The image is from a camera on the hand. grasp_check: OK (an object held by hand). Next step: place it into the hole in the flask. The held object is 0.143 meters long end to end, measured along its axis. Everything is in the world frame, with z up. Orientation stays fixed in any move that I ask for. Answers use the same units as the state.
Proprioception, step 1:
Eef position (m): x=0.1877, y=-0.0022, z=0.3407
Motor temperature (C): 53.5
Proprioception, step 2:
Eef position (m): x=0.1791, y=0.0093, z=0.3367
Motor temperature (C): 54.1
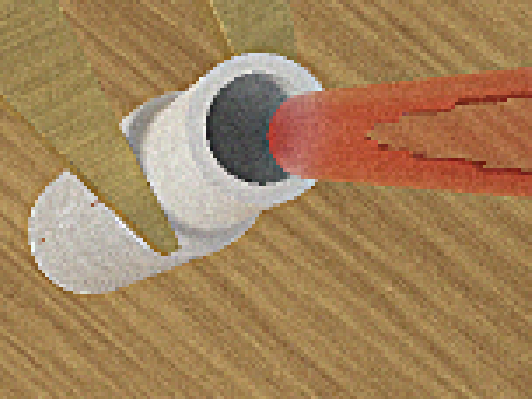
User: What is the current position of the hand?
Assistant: x=0.1791, y=0.0093, z=0.3367
